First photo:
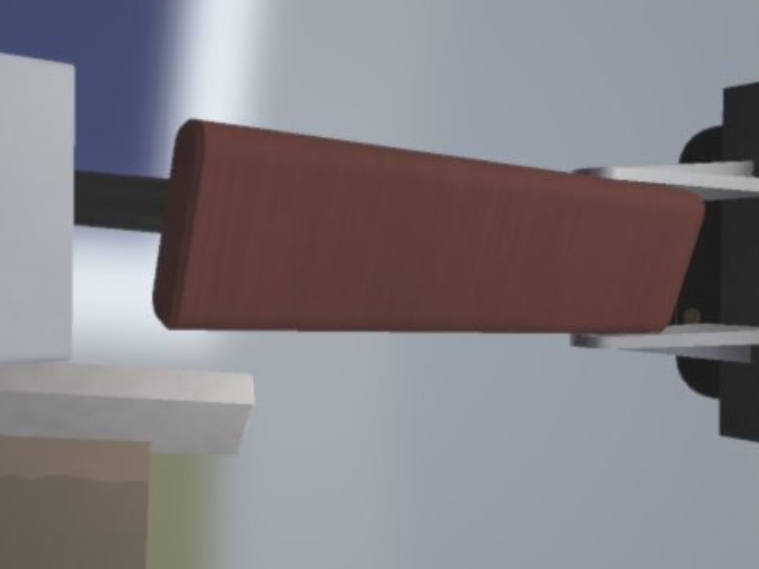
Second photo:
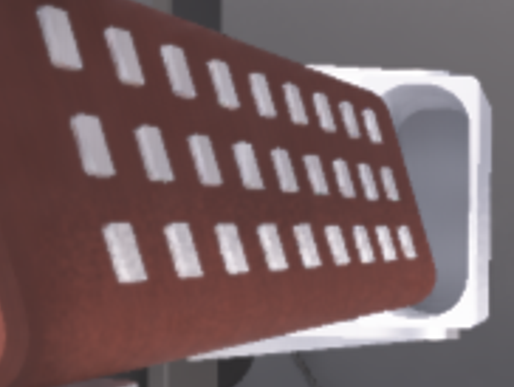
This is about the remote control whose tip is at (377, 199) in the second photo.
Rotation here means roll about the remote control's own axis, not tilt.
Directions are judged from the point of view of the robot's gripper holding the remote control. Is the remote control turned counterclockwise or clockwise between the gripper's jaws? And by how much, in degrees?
counterclockwise, 17 degrees
